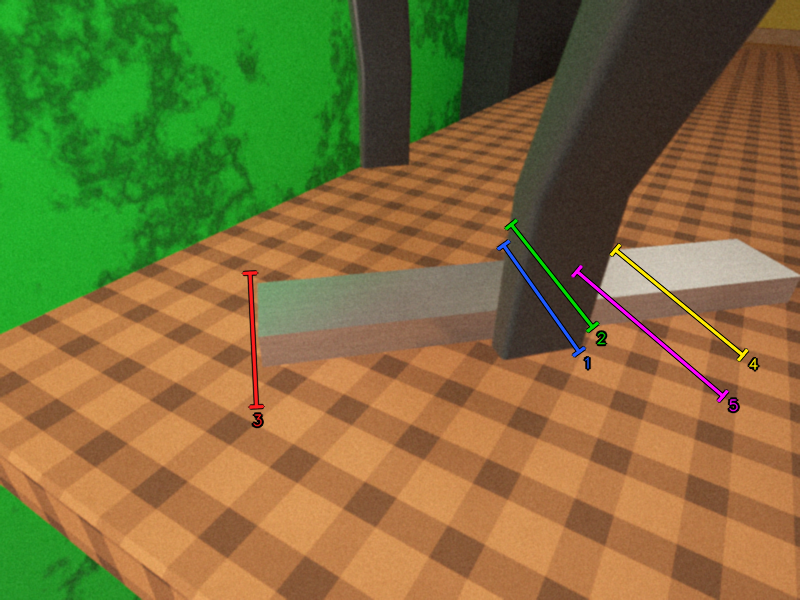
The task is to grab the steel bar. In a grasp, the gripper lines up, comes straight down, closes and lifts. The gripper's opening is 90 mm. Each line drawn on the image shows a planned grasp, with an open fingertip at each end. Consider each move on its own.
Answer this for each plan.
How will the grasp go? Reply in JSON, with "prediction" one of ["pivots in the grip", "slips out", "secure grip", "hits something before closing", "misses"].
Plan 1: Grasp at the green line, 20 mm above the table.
{"prediction": "misses"}
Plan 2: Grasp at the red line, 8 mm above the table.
{"prediction": "pivots in the grip"}
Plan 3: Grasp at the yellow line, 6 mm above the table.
{"prediction": "pivots in the grip"}
